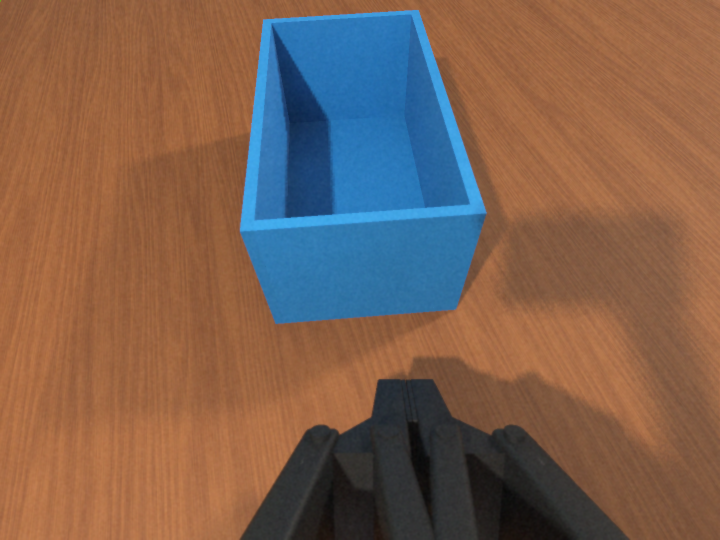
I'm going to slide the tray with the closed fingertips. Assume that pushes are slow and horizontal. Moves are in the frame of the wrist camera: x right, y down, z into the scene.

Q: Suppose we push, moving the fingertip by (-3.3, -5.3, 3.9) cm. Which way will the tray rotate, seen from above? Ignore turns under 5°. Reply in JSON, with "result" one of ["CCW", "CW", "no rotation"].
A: {"result": "CW"}
